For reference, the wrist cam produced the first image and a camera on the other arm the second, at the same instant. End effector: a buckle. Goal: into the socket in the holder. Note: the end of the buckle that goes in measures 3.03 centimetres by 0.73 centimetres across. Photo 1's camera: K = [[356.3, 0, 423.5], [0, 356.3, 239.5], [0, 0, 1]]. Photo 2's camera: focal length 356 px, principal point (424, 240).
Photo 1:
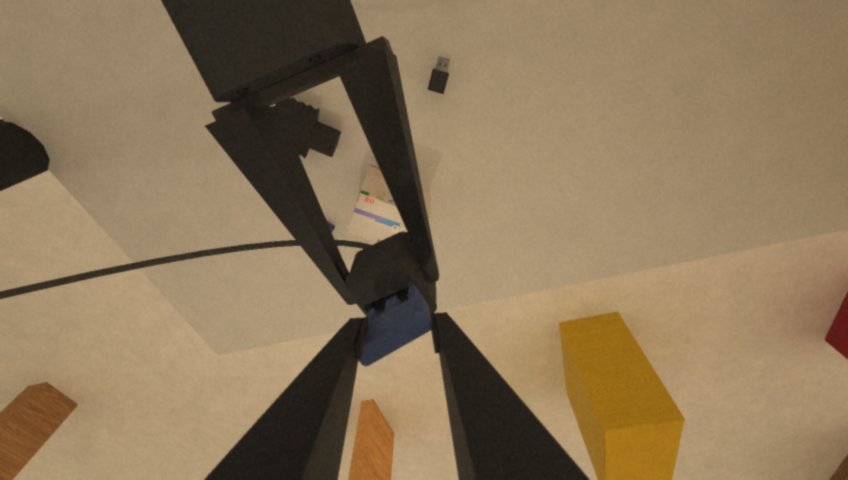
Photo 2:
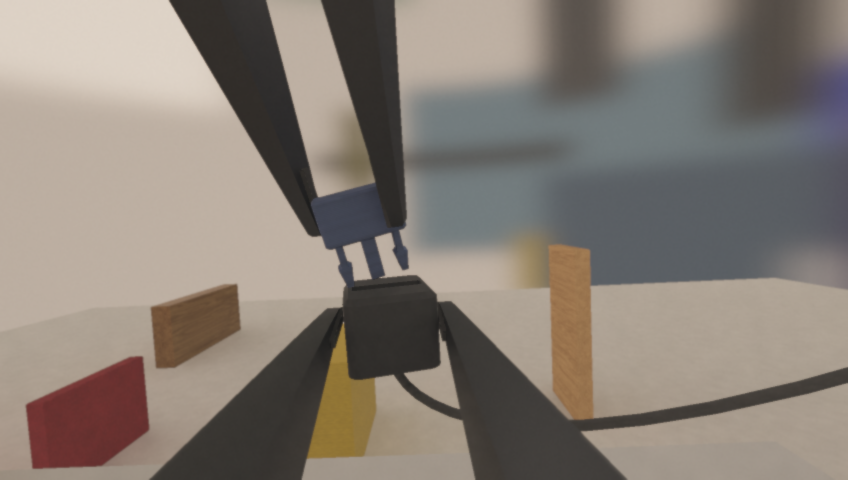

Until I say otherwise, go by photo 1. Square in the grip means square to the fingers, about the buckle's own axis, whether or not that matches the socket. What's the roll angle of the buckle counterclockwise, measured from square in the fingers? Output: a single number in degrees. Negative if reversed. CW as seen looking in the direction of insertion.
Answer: 28
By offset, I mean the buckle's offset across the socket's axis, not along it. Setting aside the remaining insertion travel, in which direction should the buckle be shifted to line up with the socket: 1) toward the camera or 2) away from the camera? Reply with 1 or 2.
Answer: 2
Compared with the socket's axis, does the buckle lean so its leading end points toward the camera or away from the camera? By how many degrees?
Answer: 18° away
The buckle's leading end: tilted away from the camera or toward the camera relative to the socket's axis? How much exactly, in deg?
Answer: 18° away
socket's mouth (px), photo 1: (391, 301)
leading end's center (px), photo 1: (394, 303)
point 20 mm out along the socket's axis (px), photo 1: (387, 327)
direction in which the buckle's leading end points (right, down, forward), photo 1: [-0.06, -0.22, 0.97]
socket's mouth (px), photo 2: (386, 285)
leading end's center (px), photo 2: (377, 275)
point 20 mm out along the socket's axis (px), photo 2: (383, 240)
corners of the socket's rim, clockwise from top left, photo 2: (351, 287), (419, 279), (422, 283), (351, 291)
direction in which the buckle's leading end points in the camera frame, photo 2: [0.20, 0.91, 0.37]
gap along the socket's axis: 0.54 cm
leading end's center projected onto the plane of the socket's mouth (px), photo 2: (378, 287)
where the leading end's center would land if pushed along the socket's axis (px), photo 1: (395, 296)
